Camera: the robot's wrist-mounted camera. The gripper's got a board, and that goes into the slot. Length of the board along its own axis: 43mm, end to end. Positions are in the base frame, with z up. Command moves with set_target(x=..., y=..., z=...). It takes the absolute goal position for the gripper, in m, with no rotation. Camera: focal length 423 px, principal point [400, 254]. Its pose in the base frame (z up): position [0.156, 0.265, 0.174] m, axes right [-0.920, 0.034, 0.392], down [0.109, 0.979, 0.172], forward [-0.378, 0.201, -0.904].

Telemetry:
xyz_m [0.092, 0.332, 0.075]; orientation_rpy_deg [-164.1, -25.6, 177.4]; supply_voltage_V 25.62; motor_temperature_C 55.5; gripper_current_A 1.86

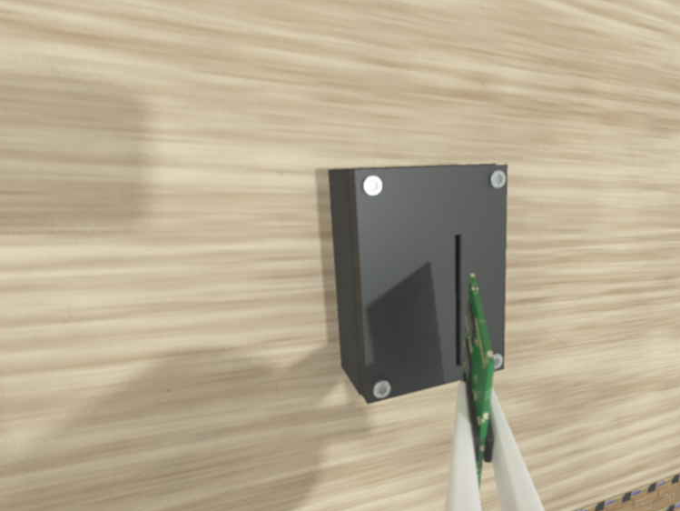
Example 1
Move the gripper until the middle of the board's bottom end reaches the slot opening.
set_target(x=0.084, y=0.325, z=0.057)
